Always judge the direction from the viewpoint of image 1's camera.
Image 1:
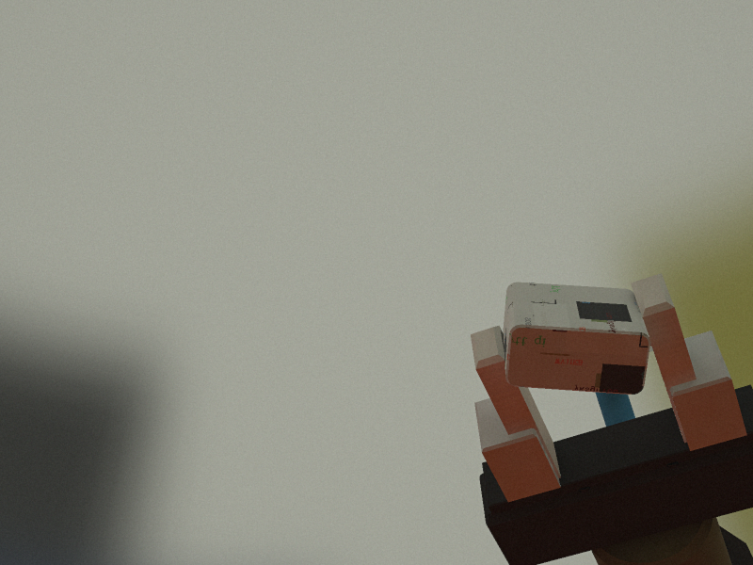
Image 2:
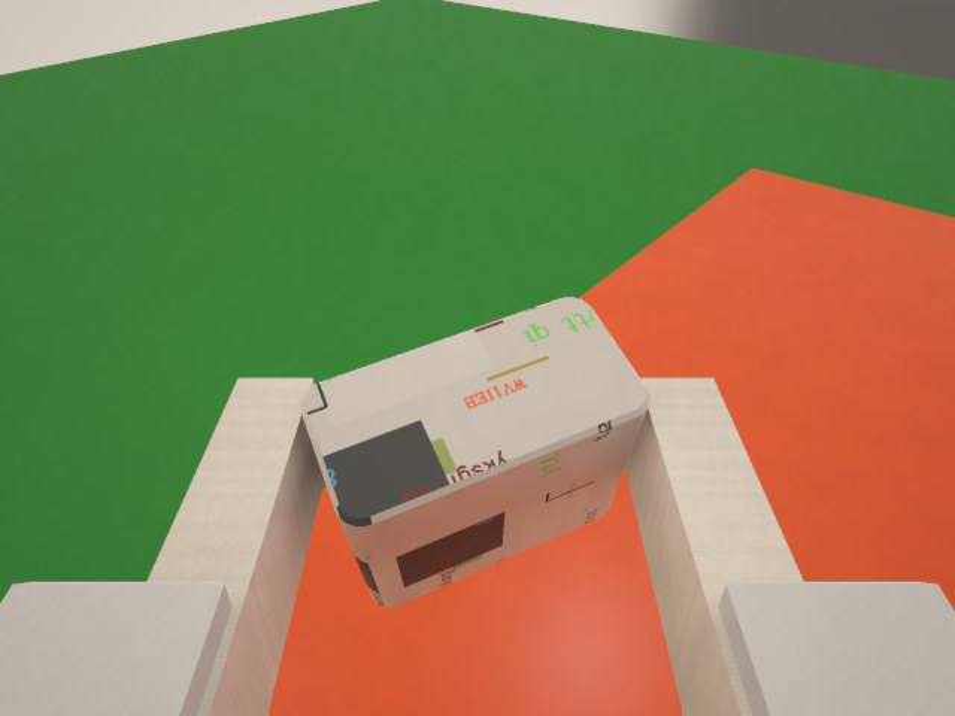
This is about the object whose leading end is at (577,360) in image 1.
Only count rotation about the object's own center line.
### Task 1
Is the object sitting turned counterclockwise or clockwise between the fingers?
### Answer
Clockwise
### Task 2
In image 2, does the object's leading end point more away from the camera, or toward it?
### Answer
Away
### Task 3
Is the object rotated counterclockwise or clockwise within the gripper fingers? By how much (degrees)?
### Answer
Clockwise, 24°
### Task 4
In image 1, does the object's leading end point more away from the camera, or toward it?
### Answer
Toward
